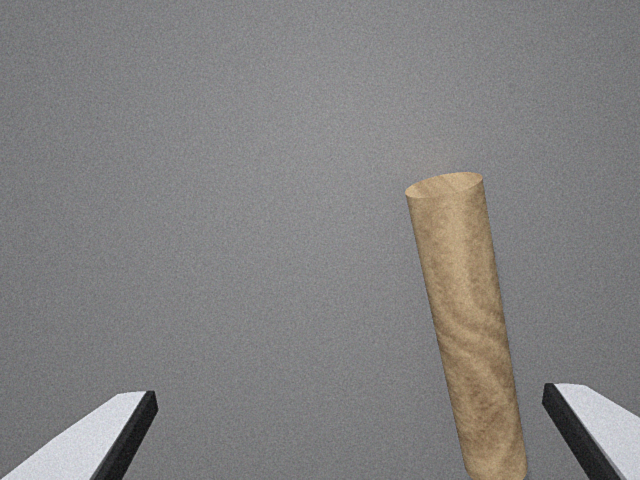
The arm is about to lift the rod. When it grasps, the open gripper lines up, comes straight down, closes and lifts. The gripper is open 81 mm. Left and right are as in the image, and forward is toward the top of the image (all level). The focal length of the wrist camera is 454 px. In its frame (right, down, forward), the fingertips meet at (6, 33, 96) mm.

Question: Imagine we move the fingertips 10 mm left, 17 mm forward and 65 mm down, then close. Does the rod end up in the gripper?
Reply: No.

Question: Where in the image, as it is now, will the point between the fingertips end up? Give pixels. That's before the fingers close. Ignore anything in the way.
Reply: (312, 224)

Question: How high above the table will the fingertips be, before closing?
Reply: 5 mm

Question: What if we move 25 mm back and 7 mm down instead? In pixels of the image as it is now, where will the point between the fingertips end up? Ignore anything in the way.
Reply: (343, 462)

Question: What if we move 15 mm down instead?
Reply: (344, 355)
